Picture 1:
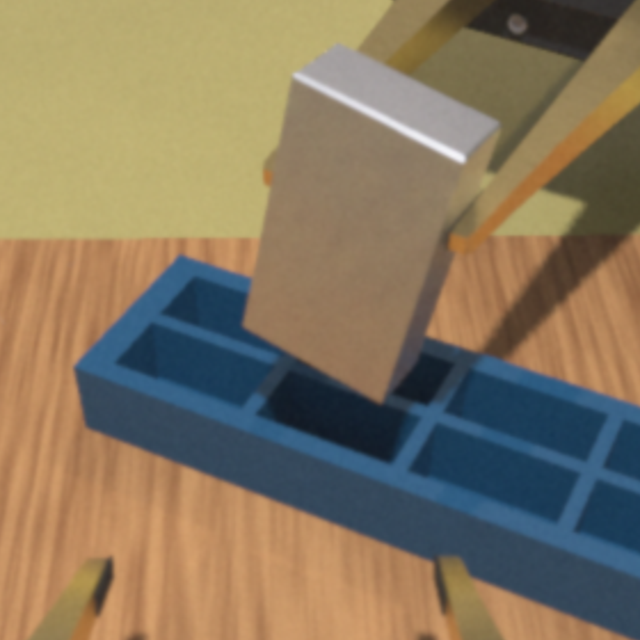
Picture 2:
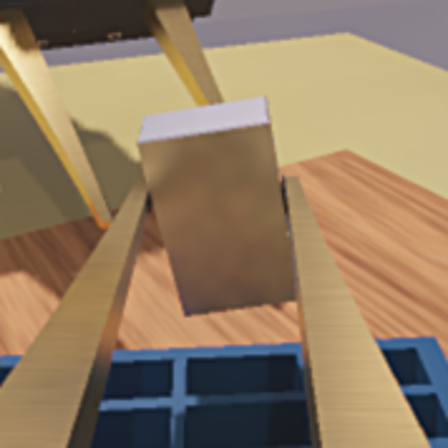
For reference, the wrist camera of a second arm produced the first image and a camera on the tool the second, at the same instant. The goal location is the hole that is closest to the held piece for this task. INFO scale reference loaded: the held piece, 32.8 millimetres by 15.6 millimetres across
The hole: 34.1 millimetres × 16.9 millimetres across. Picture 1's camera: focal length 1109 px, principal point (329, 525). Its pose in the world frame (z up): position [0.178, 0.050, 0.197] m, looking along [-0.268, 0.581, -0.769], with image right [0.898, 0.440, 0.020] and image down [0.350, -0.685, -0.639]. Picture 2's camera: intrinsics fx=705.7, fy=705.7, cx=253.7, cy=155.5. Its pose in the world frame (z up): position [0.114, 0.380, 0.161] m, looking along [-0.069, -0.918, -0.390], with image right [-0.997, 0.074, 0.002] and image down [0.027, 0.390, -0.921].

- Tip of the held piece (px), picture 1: (329, 346)
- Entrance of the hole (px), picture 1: (338, 416)
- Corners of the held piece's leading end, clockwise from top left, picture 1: (246, 328), (282, 294), (411, 364), (379, 402)
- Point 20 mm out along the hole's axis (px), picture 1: (340, 348)
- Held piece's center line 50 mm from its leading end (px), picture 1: (389, 131)
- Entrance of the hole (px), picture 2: (243, 374)
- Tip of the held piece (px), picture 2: (241, 292)
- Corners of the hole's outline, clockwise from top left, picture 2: (185, 358), (296, 353), (304, 391), (184, 396)
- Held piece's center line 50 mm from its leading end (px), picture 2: (208, 140)
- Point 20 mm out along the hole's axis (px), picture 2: (242, 317)
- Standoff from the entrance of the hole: 24.8 mm
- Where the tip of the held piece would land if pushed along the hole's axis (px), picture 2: (242, 361)
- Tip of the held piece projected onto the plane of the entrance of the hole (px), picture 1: (327, 431)

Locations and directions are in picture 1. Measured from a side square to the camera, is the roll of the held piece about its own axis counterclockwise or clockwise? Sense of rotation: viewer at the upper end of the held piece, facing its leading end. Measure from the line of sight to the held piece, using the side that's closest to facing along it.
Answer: Clockwise

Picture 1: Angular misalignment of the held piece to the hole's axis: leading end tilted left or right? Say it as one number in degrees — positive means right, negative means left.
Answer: -11

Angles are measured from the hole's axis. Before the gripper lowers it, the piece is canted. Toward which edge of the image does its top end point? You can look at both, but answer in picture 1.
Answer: Right

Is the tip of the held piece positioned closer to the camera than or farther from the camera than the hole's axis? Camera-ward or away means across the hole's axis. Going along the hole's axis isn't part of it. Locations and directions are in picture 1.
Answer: Closer

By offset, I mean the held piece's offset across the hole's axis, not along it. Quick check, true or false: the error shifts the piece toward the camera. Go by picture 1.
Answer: True

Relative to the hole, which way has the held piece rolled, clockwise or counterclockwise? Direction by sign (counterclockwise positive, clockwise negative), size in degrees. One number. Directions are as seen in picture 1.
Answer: -4

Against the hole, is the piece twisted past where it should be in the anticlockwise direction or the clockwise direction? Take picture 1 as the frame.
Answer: clockwise

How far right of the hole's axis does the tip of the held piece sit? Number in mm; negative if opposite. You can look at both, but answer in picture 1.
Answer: -2.3

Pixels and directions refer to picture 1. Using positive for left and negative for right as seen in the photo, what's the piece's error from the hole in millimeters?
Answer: +2.3 mm

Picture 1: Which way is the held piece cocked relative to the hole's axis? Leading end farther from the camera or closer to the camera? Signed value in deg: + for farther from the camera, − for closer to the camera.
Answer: 0

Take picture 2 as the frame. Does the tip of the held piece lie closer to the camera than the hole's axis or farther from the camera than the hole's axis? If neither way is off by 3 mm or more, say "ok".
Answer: Farther

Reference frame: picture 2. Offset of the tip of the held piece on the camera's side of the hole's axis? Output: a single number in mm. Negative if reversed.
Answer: -5.5
